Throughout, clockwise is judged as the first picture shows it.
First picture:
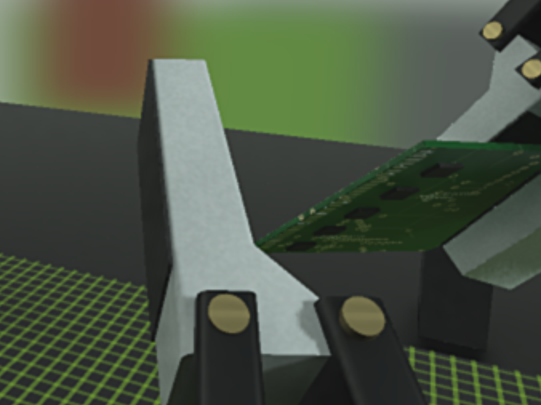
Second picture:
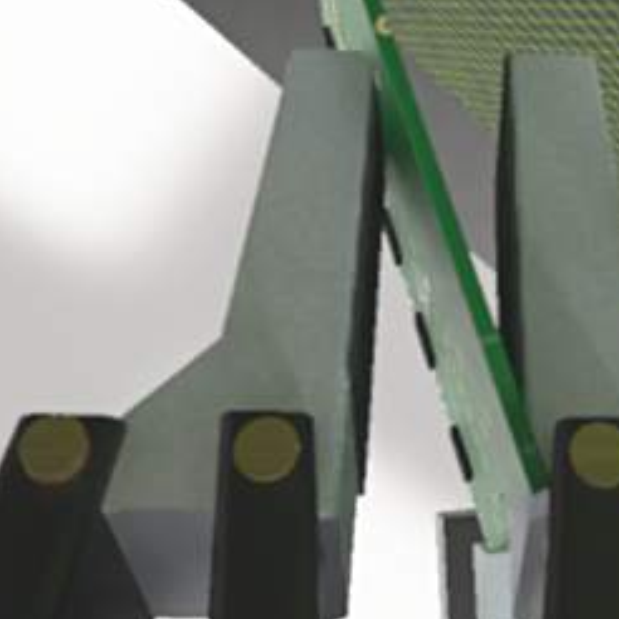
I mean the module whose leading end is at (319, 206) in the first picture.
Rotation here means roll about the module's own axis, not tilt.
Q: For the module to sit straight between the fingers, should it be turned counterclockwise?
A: Yes
